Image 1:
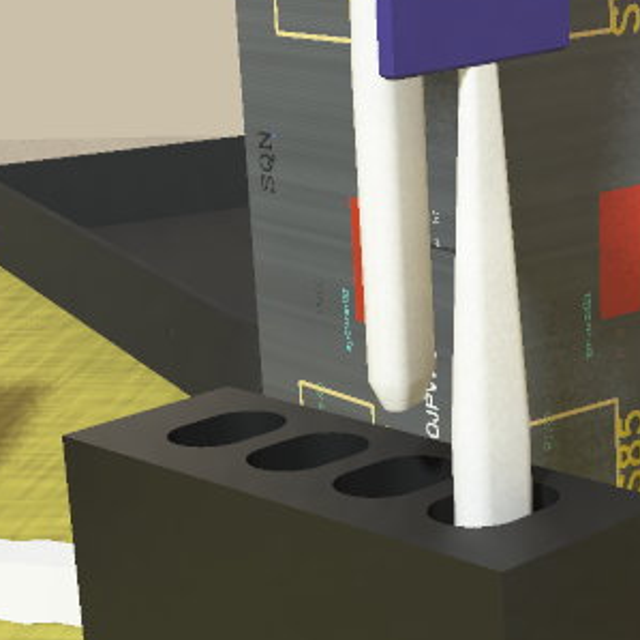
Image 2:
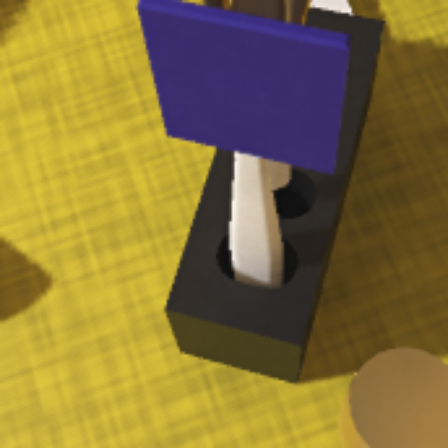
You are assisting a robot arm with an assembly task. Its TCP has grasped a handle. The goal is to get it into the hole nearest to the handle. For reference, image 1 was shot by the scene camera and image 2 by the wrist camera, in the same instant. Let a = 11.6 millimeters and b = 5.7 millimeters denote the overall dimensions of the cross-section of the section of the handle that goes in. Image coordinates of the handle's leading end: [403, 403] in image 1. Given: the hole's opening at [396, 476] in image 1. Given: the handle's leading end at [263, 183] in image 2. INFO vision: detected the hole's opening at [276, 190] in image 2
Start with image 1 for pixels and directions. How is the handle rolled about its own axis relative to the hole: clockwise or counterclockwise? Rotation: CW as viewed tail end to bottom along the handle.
counterclockwise

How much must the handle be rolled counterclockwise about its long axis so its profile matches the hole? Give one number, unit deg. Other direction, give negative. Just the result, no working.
-16.8

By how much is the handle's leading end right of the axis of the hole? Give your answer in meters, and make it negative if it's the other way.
+0.0014

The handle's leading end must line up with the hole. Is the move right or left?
left

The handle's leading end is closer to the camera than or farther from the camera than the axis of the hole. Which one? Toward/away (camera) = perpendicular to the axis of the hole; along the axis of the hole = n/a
closer

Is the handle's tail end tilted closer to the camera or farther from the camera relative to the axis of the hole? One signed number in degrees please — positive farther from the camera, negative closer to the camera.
0.0
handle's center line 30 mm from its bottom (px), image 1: [392, 171]
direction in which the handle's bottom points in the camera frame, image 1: [0.05, 0.95, 0.32]
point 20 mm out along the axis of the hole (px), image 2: [276, 152]
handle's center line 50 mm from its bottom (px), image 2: [259, 63]
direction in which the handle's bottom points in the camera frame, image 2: [0.08, 0.41, 0.91]
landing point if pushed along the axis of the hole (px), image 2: [264, 203]
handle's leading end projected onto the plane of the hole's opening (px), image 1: [407, 485]
